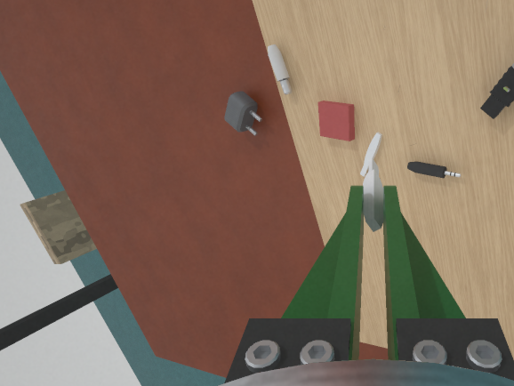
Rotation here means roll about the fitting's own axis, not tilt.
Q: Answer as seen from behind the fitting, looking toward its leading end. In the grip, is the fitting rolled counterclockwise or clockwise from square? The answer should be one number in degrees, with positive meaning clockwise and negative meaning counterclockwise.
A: -32
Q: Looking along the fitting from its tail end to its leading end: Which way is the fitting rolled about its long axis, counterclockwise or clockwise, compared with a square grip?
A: Counterclockwise
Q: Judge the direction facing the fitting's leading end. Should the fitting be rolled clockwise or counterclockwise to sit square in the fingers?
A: Counterclockwise
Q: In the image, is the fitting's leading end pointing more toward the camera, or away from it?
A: Away
